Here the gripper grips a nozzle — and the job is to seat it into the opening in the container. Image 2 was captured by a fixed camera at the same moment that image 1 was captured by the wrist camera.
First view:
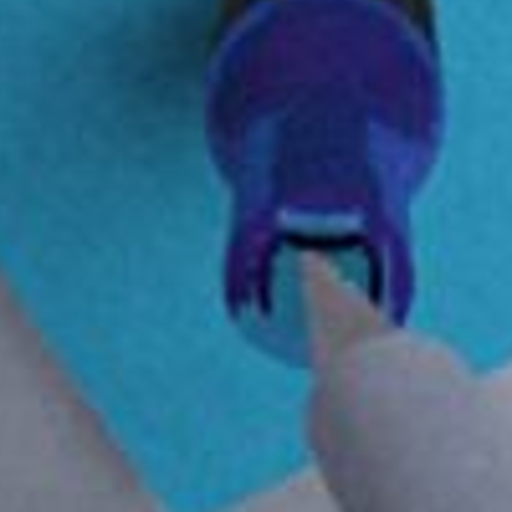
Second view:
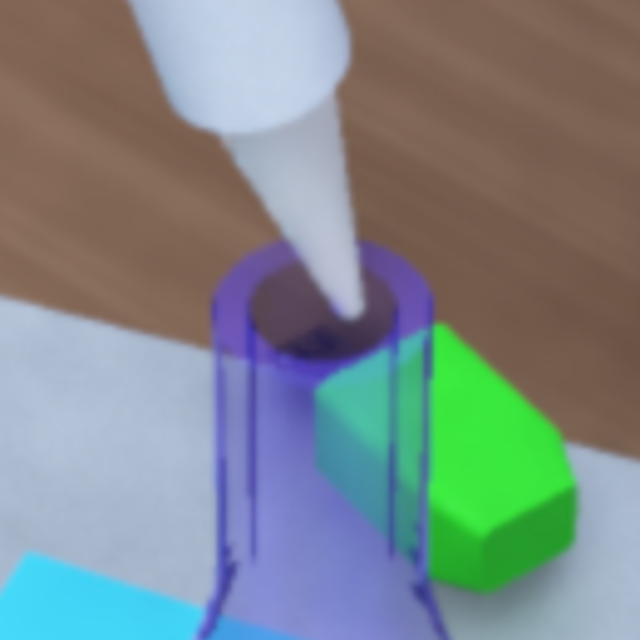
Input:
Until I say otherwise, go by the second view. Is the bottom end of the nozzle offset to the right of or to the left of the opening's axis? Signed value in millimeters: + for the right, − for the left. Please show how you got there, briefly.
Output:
Leading end at (350, 308), opening at (323, 309)
Gap along the axis ≈ 1.6 mm
Pushed straight in, it lands at (350, 324)
Its miss has a component of 27.6 px to the right
Scale that way ≈ 14.18 px/mm
Offset = 27.6 / 14.18 = 1.9 mm
So: 1.9
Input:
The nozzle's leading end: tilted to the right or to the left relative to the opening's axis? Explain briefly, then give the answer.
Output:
Leading end at (350, 308)
20 mm back along its center line: (277, 115)
If it were straight, that would be at (352, 94)
The difference has a component of 74.6 px to the left
At about 14.84 px/mm, that's 74.6 / 14.84 = 5.0 mm
Its back end leans asin(5.0 / 20) = 14° that way, so its leading end points to the right
So: Right
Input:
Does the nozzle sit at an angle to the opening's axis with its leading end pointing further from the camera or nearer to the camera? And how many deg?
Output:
4° further
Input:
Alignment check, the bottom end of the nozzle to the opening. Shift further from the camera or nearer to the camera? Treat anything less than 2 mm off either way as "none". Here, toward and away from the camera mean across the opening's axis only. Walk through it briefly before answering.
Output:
The second view: leading end at (350, 308), opening at (323, 309)
The first view: leading end at (309, 262), opening at (318, 282)
Let g be the gap along the axis, d the offset away from the second view's camera, and s the offset to the right in the second view
s ≈ 1.9 mm
In the second view it looks 0.1 mm out along the axis: 0.72 g + 0.69 d = 0.1
In the first view it looks -0.8 mm across the axis (right is positive): -0.55 d - 0.83 s = -0.8
Solving: g = 1.5 mm, d = -1.4 mm
So: none
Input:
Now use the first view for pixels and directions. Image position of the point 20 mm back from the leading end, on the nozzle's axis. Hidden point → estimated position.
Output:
(372, 378)
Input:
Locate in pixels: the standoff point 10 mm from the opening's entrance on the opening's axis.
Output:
(317, 329)
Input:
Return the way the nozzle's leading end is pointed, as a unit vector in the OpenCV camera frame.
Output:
[-0.34, -0.48, 0.81]
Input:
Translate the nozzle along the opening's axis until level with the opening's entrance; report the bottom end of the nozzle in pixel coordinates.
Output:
(310, 255)
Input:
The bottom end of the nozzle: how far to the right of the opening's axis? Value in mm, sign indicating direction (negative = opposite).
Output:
-0.8
